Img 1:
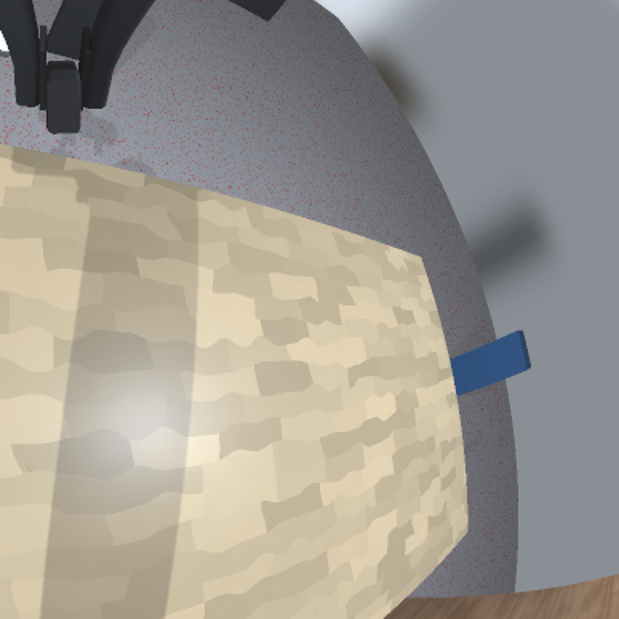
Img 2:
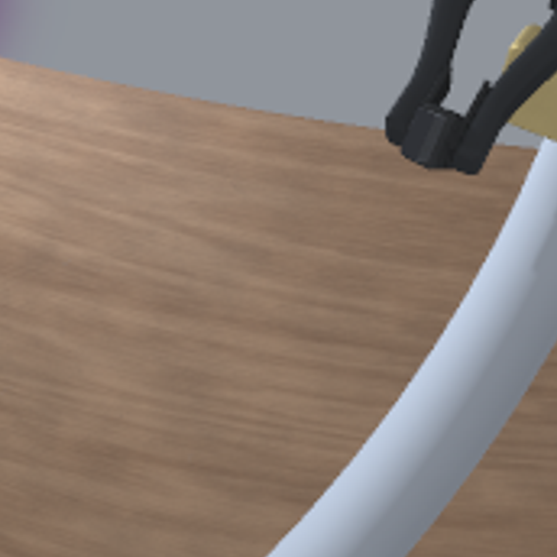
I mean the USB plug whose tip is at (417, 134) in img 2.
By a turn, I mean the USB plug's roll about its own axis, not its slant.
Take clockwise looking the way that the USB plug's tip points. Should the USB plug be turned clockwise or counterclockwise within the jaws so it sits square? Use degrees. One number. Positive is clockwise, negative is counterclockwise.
3

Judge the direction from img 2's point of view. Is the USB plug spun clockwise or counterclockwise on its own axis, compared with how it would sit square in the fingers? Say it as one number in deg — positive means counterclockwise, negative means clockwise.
-3

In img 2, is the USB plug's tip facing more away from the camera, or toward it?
toward

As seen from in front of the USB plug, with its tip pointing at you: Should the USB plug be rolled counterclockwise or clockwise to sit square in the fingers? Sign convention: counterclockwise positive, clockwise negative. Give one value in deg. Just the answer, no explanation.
3
